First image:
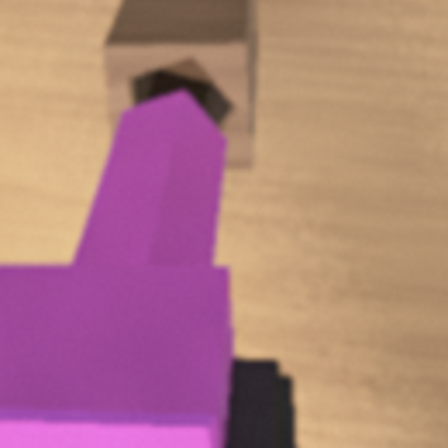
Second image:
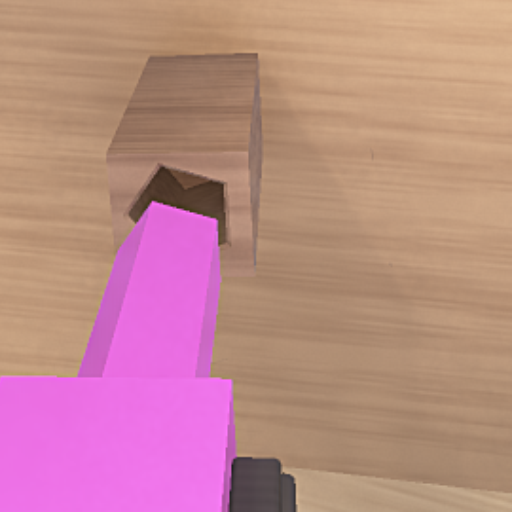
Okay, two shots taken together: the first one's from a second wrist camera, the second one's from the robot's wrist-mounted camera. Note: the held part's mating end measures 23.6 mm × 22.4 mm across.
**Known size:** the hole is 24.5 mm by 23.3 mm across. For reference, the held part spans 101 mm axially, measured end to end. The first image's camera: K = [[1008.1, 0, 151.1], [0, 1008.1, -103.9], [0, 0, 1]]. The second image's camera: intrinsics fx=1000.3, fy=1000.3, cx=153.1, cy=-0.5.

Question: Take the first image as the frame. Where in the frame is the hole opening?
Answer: x=177, y=108

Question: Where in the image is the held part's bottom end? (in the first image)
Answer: x=170, y=140

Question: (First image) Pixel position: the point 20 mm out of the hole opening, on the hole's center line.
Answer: x=169, y=150

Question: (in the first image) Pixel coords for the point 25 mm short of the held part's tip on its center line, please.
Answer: x=157, y=202

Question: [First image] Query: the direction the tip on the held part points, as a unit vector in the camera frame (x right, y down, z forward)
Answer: [0.12, -0.25, 0.96]

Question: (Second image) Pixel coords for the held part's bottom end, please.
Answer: x=173, y=250

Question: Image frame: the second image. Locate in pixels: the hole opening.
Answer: x=180, y=215

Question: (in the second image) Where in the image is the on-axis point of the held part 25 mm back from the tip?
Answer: x=159, y=312

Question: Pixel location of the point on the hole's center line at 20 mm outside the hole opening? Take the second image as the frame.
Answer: x=171, y=257

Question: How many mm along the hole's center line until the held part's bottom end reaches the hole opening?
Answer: 16.0 mm

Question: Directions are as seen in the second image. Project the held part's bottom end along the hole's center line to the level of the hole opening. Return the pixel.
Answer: x=180, y=217

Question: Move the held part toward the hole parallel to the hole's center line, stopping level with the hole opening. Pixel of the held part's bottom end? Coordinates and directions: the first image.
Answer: x=177, y=107

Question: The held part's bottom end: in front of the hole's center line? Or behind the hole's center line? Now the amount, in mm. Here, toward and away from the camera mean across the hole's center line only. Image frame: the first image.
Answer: 0.3 mm in front

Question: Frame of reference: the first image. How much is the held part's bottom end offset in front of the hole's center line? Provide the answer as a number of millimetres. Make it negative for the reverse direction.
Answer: 0.3

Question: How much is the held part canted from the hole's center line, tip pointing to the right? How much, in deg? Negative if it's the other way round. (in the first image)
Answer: 0

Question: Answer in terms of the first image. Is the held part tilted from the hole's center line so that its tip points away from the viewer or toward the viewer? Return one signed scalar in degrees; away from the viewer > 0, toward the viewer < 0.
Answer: 0

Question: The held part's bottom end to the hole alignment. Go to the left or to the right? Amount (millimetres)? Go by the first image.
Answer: 0.1 mm right
